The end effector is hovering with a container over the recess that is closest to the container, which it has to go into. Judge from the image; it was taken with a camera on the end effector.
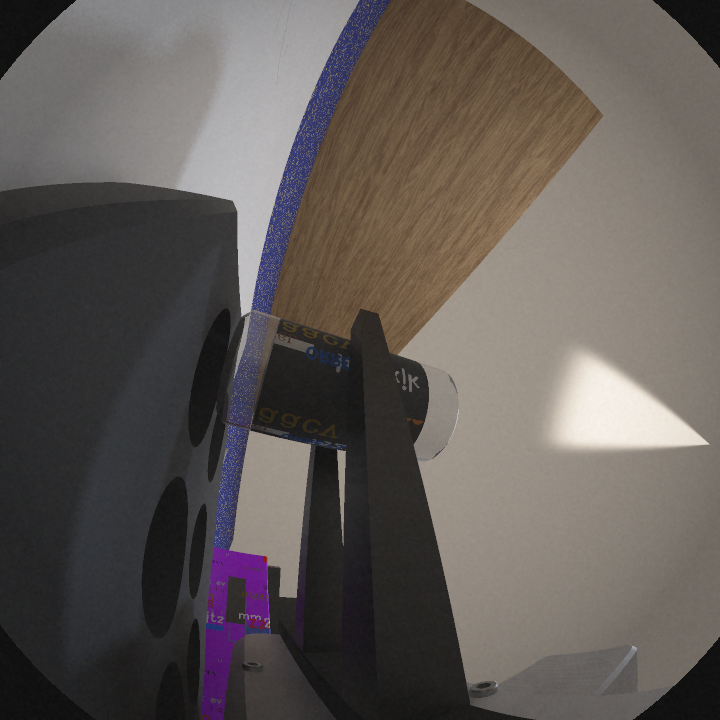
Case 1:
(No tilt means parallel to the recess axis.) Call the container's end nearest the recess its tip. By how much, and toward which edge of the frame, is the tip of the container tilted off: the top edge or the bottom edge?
2° toward the top edge

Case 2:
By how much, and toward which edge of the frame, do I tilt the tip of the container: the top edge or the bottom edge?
2° toward the bottom edge

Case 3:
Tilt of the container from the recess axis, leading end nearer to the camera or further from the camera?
Nearer

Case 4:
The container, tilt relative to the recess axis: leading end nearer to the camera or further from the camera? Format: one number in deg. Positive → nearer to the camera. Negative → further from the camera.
2
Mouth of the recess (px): (211, 377)
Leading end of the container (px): (230, 363)
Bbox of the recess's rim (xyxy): [188, 308, 230, 446]
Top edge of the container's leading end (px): (244, 316)
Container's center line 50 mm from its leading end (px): (403, 409)
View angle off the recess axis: 79°
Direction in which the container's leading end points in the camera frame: [-0.90, -0.28, -0.33]
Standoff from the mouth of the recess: 4 mm
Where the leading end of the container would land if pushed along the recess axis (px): (215, 360)
